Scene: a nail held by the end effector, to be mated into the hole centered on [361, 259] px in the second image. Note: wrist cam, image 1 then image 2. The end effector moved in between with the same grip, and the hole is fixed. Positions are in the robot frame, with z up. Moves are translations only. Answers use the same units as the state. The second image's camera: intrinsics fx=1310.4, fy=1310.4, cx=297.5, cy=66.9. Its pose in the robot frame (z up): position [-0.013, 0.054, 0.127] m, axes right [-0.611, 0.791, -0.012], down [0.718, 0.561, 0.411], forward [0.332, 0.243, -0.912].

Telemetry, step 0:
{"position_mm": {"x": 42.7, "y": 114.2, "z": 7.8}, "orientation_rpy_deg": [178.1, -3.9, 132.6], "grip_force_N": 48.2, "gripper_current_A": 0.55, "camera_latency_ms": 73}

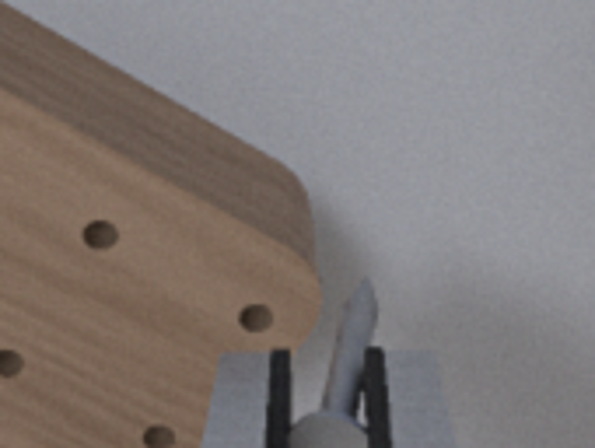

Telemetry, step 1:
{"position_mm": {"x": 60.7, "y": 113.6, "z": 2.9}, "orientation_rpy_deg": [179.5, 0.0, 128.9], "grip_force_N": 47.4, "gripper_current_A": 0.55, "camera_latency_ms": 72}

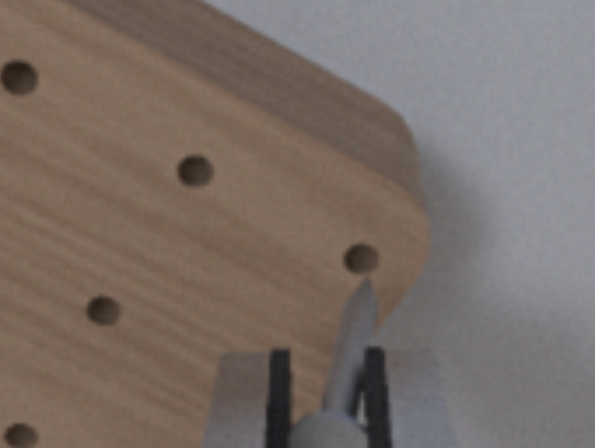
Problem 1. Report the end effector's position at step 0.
{"x": 42.7, "y": 114.2, "z": 7.8}
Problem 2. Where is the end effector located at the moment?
{"x": 60.7, "y": 113.6, "z": 2.9}
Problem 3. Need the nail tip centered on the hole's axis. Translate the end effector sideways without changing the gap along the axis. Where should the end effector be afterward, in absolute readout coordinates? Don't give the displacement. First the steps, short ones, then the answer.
Now at {"x": 60.7, "y": 113.6, "z": 2.9}
Move by {"x": 0.3, "y": -0.6, "z": 0.0}
x: 60.7 + 0.3 = 61.0
y: 113.6 - 0.6 = 113.0
z: 2.9 + 0.0 = 2.9
Final answer: {"x": 61.0, "y": 113.0, "z": 2.9}
